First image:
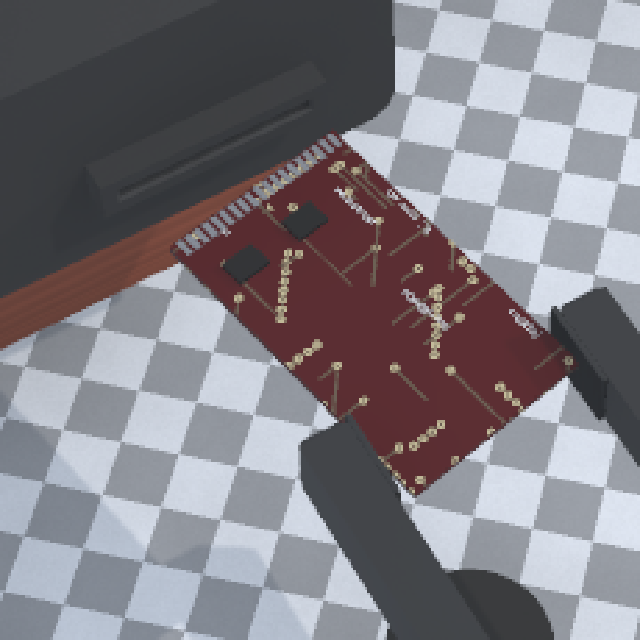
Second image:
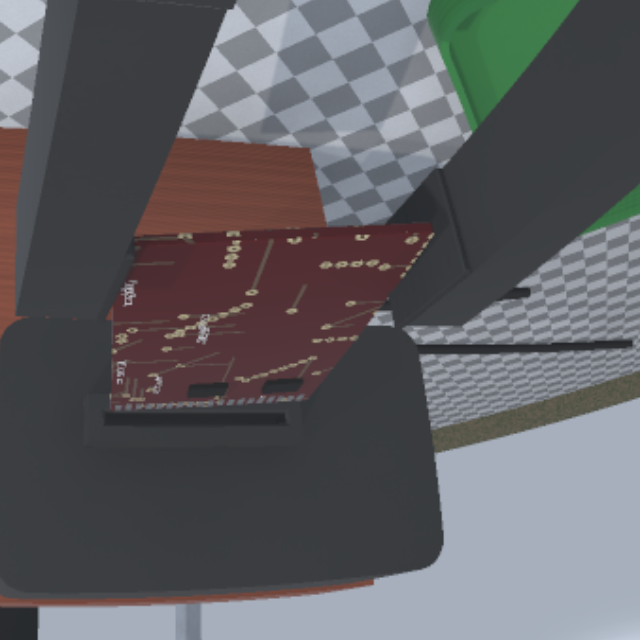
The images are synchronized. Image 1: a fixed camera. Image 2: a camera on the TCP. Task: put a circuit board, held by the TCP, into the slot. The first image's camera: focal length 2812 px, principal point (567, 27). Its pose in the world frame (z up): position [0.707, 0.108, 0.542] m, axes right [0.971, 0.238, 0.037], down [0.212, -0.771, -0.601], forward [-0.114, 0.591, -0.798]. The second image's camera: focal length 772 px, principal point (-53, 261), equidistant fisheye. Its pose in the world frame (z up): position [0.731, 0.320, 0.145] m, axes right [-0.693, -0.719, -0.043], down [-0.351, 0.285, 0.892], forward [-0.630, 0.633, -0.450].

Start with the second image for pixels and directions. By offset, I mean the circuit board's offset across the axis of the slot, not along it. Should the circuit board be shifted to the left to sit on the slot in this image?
No

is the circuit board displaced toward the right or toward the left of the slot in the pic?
toward the left

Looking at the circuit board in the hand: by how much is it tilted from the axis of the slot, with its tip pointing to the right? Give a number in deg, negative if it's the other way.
11

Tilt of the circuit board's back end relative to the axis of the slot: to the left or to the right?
left
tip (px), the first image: (251, 189)
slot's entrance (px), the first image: (216, 149)
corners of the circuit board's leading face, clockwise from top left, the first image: (168, 246), (332, 129), (332, 134), (169, 250)
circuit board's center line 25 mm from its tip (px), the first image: (338, 274)
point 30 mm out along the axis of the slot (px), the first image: (293, 266)
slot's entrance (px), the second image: (199, 417)
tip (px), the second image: (210, 402)
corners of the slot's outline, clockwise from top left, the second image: (106, 411), (286, 411), (287, 422), (106, 423)
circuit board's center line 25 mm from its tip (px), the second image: (229, 360)
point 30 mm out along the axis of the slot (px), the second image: (251, 371)
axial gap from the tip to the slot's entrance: 11 mm
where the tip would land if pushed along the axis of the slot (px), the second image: (193, 417)
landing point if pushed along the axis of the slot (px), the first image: (223, 146)
